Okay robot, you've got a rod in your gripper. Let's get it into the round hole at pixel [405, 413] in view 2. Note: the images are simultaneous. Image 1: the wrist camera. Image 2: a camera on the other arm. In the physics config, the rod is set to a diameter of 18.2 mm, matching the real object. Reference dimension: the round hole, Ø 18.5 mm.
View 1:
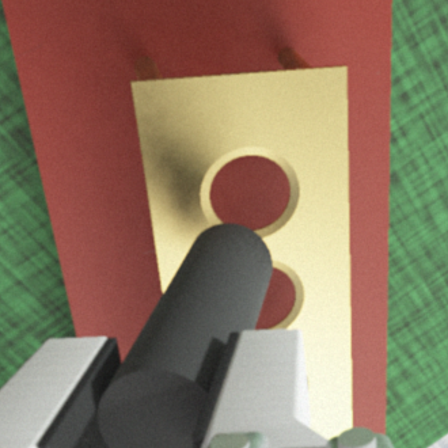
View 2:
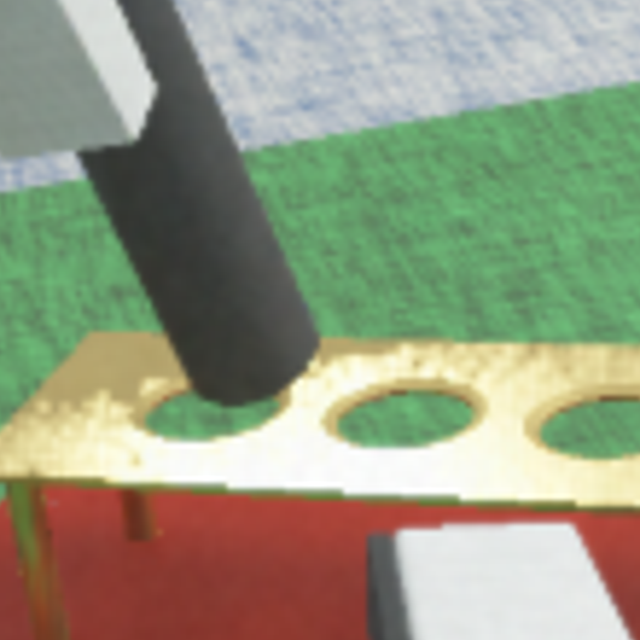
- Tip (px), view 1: x=231, y=262
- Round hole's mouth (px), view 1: x=259, y=300
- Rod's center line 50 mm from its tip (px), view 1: x=183, y=370
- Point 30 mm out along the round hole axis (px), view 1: x=291, y=367
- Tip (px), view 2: x=253, y=357
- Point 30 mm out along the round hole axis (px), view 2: x=383, y=200
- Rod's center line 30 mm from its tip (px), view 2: x=171, y=181
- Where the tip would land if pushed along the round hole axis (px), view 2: x=263, y=434
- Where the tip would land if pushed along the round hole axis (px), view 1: x=221, y=241
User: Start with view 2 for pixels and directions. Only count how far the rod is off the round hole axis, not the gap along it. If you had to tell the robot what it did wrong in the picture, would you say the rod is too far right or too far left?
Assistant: I'd say it's too far left.
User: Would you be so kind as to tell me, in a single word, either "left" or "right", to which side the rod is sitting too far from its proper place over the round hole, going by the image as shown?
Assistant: left
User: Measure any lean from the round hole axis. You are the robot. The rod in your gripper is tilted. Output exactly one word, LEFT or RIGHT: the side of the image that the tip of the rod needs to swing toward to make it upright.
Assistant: LEFT
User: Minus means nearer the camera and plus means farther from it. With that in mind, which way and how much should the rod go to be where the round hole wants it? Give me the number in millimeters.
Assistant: +1.2 mm
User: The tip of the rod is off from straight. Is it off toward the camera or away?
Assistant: away
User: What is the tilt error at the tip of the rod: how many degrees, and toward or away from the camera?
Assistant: 16° away from the camera
